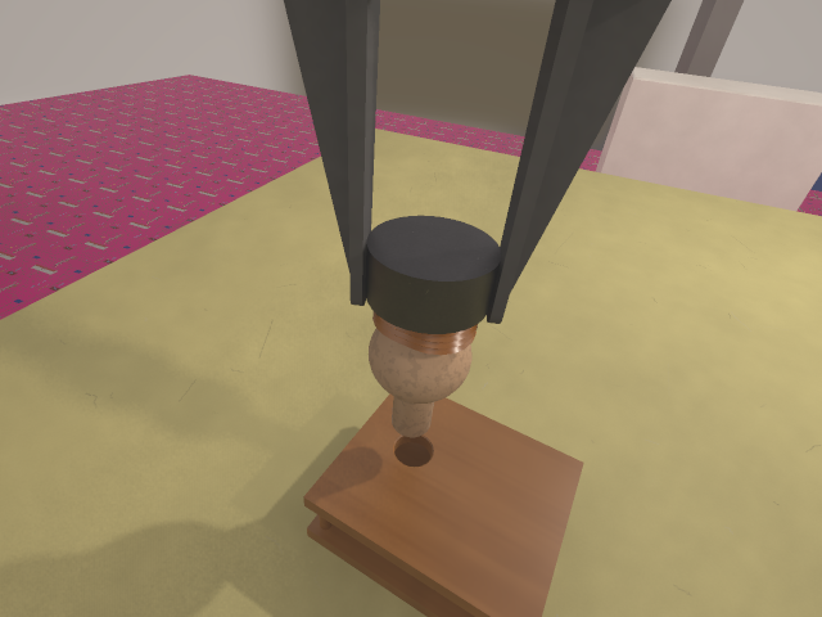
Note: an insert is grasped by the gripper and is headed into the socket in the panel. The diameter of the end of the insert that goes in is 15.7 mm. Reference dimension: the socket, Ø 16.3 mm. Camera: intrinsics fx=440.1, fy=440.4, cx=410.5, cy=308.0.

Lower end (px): [411, 422]
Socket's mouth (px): [413, 449]
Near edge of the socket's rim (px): [411, 465]
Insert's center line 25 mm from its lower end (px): [416, 377]
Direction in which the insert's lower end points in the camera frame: [-0.09, 0.80, 0.59]
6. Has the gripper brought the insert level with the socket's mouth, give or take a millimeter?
No
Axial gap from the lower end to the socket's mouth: 0.0173 m
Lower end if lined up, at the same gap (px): [417, 422]
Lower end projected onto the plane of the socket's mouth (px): [407, 448]
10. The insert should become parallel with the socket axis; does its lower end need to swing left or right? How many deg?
0.1° left
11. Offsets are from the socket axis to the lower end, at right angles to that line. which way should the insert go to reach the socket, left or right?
right
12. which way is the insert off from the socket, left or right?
left
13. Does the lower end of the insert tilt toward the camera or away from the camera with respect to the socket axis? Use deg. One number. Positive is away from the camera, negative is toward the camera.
0.0
